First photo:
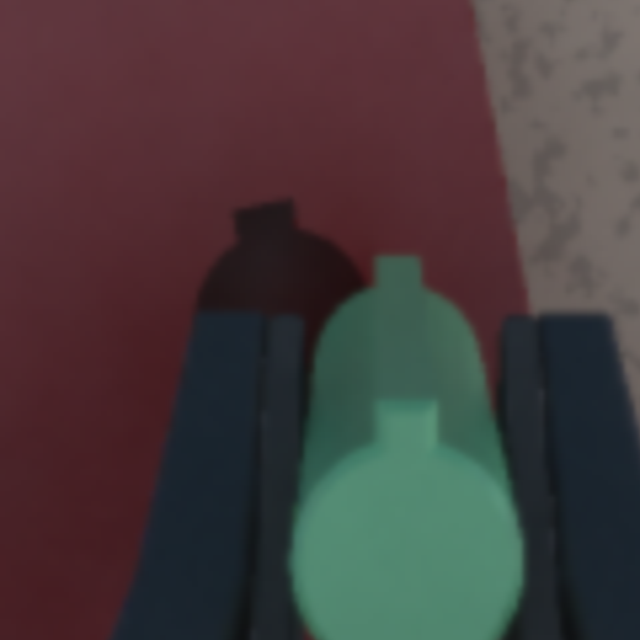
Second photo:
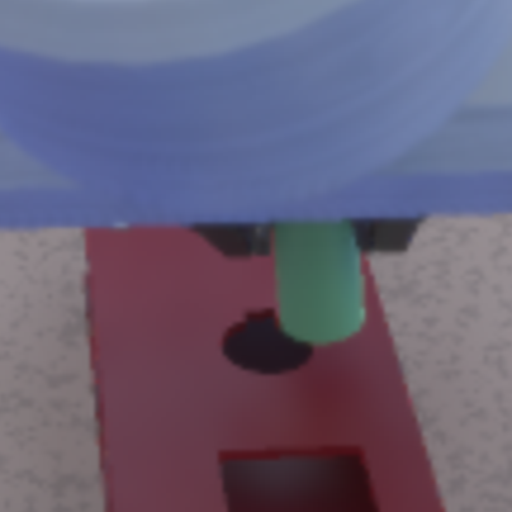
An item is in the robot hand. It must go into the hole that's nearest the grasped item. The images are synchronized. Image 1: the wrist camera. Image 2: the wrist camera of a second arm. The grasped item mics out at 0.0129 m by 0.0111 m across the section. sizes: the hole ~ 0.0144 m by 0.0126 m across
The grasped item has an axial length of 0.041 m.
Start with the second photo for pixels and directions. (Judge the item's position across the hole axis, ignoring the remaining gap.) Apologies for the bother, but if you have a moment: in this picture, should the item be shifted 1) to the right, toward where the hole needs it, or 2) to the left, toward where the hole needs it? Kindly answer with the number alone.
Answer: 2
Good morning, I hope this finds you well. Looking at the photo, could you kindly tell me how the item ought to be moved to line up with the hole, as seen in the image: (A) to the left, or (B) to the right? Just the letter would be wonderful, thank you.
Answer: A
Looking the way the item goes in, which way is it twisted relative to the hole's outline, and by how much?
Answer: Clockwise, 11°
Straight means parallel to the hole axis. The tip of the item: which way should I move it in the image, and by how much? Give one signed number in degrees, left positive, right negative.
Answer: 7°
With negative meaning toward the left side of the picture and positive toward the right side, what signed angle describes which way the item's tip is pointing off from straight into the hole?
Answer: +7°
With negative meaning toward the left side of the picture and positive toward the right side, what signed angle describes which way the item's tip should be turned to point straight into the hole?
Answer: -7°
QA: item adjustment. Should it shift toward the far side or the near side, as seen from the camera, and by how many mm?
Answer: Far side, 2.0 mm
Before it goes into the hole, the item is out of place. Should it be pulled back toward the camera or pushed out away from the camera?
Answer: Pushed out
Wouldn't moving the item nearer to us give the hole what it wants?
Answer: No
